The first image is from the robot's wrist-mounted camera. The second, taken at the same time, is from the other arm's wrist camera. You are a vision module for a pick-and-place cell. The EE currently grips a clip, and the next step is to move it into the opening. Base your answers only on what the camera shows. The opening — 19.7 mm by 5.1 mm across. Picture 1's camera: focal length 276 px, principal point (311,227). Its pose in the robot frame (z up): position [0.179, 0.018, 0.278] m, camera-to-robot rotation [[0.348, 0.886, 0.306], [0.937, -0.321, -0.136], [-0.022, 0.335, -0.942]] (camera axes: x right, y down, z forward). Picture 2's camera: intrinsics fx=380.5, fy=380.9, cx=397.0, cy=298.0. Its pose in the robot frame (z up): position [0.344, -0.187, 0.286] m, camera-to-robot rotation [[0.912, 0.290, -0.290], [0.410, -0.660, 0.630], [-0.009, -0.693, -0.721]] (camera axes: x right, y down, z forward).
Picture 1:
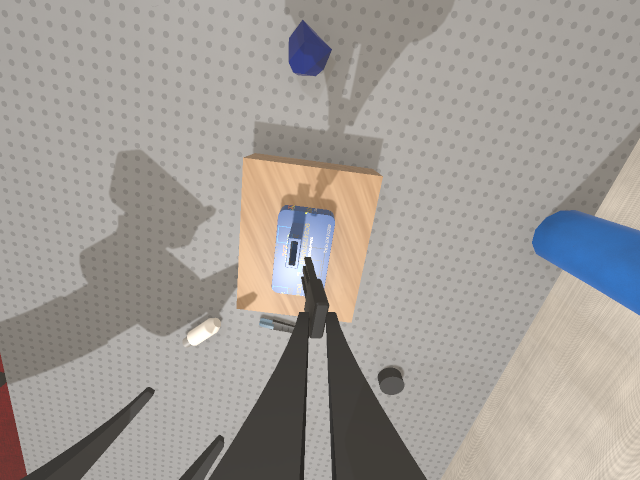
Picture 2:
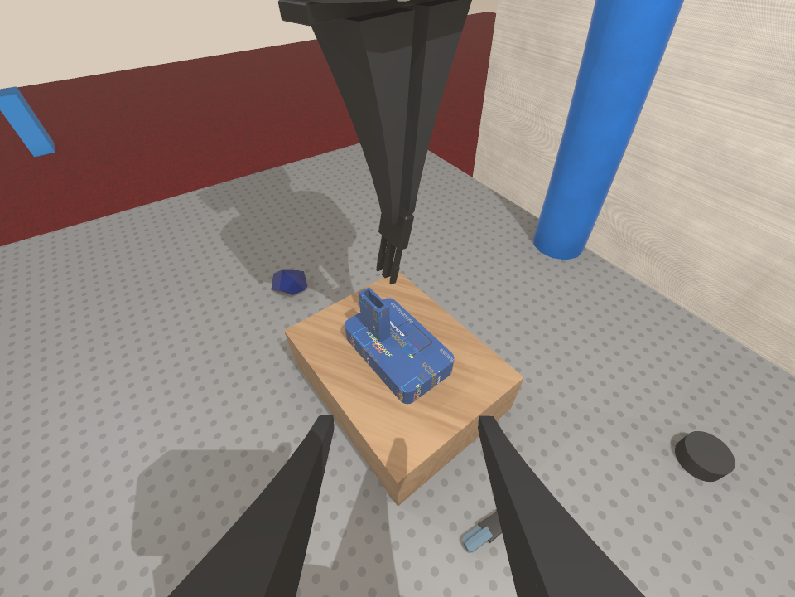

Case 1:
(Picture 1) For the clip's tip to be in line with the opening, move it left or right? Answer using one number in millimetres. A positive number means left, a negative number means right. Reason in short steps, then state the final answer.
Tip at (305,267), opening at (293,253)
Gap along the axis ≈ 16.5 mm
Pushed straight in, it lands at (306,257)
Its miss has a component of 14.1 px right
Scale that way ≈ 1.37 px/mm
Offset = 14.1 / 1.37 = 10.3 mm
=> 10.3
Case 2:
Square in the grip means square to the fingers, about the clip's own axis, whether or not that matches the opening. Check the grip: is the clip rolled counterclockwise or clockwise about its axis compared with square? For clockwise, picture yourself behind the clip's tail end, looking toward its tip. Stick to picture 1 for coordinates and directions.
Clockwise
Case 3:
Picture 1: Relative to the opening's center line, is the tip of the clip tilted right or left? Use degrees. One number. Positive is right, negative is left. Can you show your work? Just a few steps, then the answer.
Tip at (305,267)
50 mm back along its center line: (318,320)
If it were straight, that would be at (301,315)
The difference has a component of 17.8 px right
At about 1.97 px/mm, that's 17.8 / 1.97 = 9.0 mm
Its tail end leans asin(9.0 / 50) = 10° that way, so its tip points left
=> -10
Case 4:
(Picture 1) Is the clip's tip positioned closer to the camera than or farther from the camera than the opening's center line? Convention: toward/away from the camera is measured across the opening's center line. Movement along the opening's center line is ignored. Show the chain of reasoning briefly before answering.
Picture 1: tip at (305,267), opening at (293,253)
Picture 2: tip at (385,276), opening at (373,298)
Let g be the gap along the axis, d the offset away from picture 1's camera, and s the offset to the right in picture 1
s ≈ 10.2 mm
In picture 1 it looks 7.9 mm out along the axis: 0.43 g + 0.9 d - 0.05 s = 7.9
In picture 2 it looks 14.5 mm out along the axis: 0.69 g - 0.61 d + 0.38 s = 14.5
Solving: g = 16.6 mm, d = 1.4 mm
=> Farther
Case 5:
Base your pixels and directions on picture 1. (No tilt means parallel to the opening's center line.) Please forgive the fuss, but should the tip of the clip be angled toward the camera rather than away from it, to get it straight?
No
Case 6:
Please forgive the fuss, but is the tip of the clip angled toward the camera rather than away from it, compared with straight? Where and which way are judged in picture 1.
Yes
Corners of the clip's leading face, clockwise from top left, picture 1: (304,256), (310,257), (307,278), (301,278)
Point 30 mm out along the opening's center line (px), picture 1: (289,273)
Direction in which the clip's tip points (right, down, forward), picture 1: [-0.15, -0.40, 0.91]
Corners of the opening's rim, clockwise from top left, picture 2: (362,292), (368,289), (384,305), (378,308)
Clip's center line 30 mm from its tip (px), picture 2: (392,238)
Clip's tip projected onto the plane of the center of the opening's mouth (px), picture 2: (386,293)
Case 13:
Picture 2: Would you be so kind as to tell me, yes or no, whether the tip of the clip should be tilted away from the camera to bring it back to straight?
Yes
